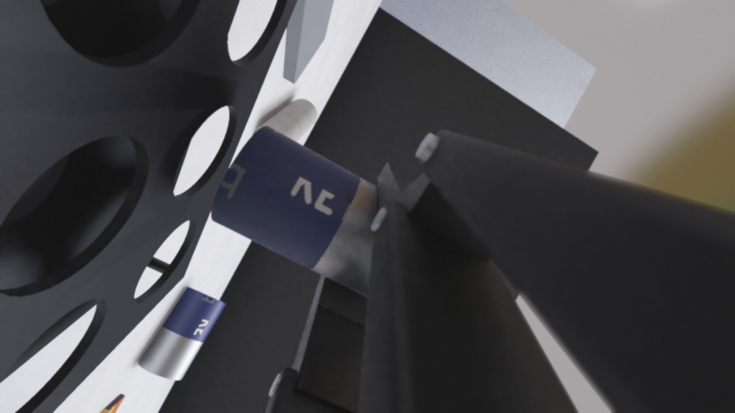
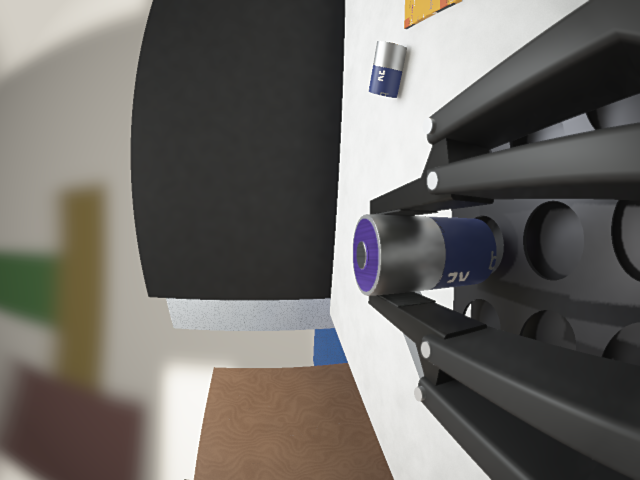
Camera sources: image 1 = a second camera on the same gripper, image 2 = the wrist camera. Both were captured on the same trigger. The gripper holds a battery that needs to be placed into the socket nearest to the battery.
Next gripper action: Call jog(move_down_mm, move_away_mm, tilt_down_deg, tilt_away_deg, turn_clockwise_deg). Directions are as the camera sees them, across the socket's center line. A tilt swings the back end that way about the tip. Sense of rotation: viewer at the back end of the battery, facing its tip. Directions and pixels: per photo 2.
jog(-2.7, 6.8, 0, 0, 0)
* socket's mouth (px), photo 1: (208, 153)
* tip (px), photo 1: (241, 173)
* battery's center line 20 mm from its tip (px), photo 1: (301, 204)
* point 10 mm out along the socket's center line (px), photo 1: (237, 169)
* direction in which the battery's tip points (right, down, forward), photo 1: [-0.87, -0.47, -0.16]
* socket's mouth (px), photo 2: (481, 245)
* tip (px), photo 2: (473, 251)
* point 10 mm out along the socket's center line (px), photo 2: (469, 246)
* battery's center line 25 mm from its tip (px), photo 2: (436, 252)
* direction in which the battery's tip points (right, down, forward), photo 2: [0.99, 0.00, 0.16]
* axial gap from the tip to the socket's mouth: 0.0135 m
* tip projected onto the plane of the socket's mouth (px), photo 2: (490, 250)
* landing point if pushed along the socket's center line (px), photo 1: (199, 151)
